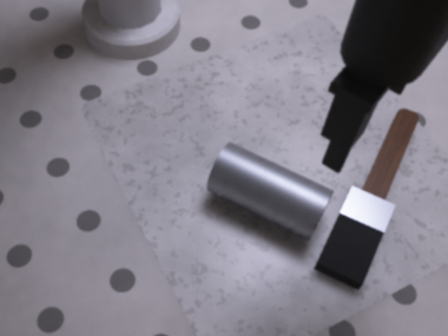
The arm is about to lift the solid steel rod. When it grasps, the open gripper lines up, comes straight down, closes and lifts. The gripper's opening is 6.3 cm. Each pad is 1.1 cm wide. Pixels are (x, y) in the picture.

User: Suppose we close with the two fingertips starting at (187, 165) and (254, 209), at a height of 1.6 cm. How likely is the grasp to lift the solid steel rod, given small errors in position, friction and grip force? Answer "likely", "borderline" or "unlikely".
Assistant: unlikely
